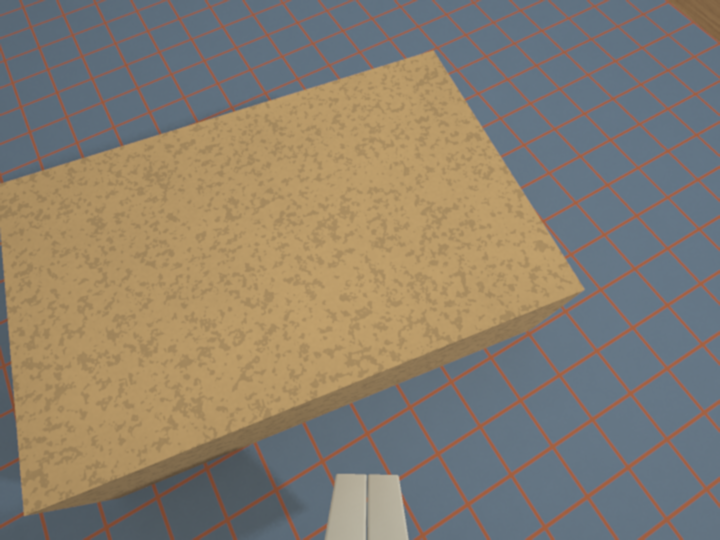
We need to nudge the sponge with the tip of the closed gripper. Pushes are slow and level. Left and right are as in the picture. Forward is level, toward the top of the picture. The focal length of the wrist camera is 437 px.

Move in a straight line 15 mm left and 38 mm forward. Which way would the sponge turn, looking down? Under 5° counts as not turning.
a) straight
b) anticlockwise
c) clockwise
a
